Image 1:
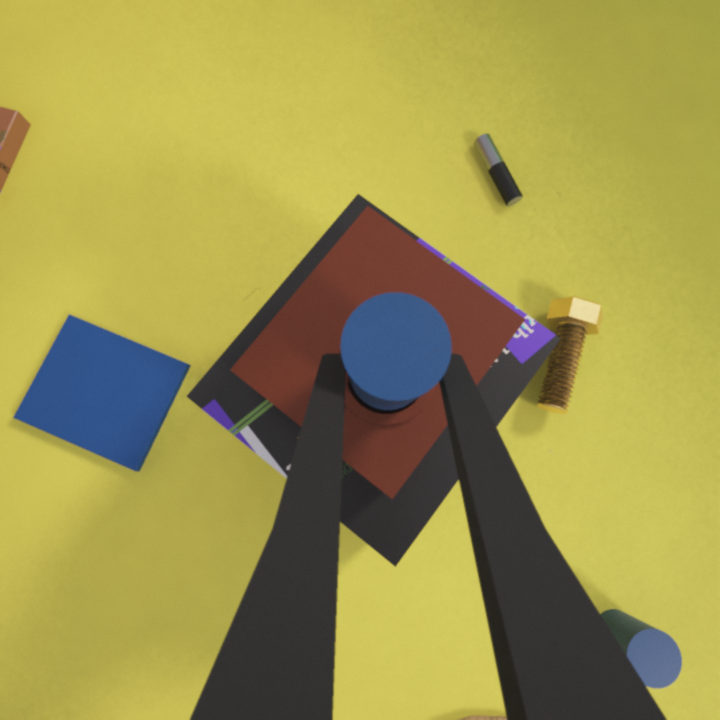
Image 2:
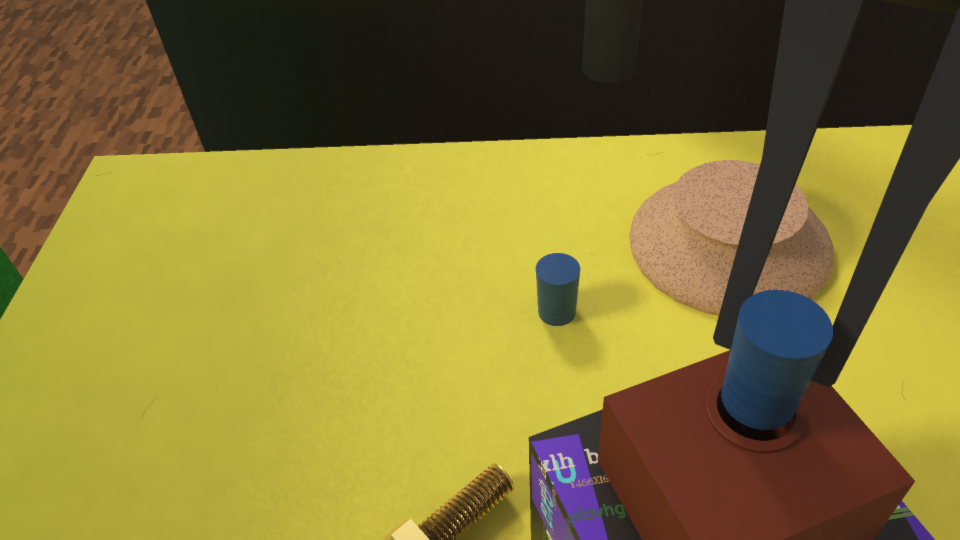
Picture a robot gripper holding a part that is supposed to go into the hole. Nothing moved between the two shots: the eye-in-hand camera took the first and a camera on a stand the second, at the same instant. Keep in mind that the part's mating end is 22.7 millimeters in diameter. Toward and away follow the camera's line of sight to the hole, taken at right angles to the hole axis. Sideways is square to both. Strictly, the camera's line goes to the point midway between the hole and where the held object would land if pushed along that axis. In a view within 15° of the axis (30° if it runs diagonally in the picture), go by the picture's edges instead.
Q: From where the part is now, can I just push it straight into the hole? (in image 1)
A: Yes. It's lined up and straight, so push it straight in.
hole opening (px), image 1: (386, 374)
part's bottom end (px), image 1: (387, 372)
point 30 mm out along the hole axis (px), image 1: (392, 353)
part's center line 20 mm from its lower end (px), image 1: (391, 358)
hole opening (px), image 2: (755, 407)
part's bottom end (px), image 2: (758, 399)
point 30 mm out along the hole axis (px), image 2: (777, 346)
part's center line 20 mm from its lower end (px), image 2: (772, 358)
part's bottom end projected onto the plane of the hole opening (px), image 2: (755, 407)
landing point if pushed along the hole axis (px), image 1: (386, 374)
